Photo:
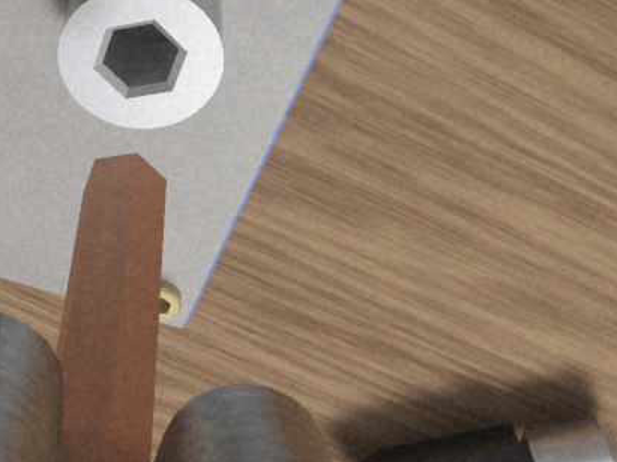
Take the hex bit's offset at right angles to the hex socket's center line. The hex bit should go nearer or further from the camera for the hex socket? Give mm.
Nearer, 4.9 mm.
